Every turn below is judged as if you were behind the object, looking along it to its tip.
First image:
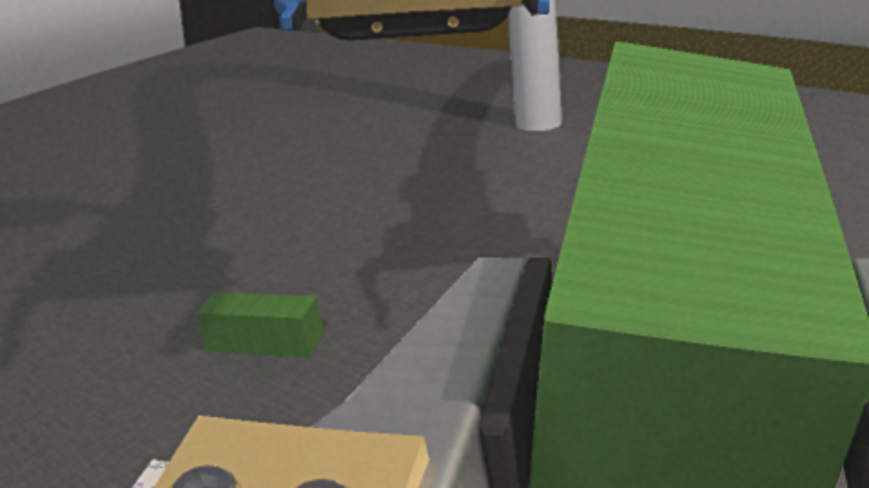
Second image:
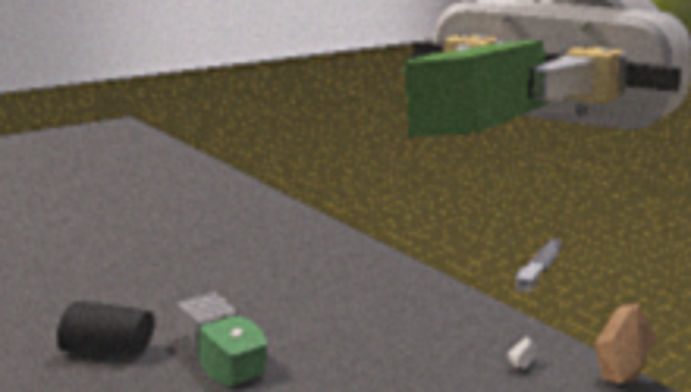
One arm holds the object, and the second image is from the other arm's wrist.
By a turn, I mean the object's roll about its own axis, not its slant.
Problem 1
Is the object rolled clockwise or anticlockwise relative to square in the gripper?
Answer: clockwise

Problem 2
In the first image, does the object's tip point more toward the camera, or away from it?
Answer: away
